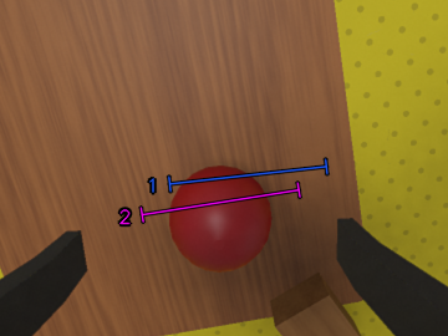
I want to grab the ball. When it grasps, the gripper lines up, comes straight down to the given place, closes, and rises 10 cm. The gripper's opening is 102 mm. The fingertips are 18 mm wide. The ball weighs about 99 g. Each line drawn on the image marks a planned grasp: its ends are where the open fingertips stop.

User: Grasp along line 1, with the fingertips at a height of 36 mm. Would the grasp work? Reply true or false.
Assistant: false
